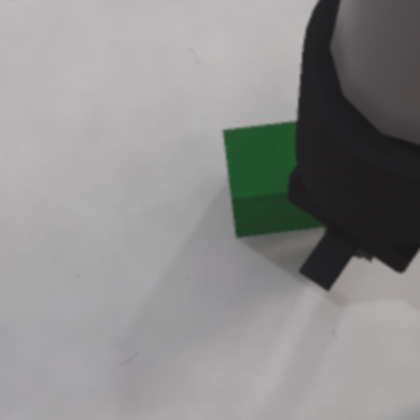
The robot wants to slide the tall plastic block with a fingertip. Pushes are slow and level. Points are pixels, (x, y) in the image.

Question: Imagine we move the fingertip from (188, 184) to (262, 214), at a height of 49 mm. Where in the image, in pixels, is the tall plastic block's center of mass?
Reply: (283, 180)

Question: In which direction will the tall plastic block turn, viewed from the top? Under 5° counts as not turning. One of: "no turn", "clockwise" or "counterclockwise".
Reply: counterclockwise
